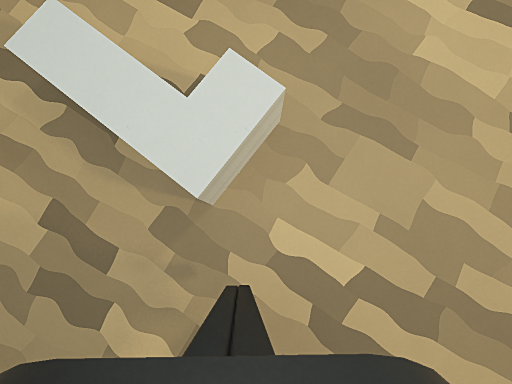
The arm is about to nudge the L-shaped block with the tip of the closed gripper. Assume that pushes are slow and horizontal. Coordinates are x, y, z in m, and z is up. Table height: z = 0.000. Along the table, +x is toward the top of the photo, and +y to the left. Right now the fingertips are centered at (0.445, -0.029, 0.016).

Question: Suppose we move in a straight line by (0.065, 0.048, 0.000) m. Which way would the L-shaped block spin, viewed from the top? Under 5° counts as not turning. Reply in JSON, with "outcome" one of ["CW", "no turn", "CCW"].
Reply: {"outcome": "no turn"}

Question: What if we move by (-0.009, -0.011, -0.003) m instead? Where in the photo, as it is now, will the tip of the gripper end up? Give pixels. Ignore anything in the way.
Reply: (264, 310)

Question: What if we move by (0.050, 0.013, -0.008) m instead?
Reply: (211, 173)

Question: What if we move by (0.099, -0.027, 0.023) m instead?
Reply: (307, 29)

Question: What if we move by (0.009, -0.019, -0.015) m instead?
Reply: (280, 262)
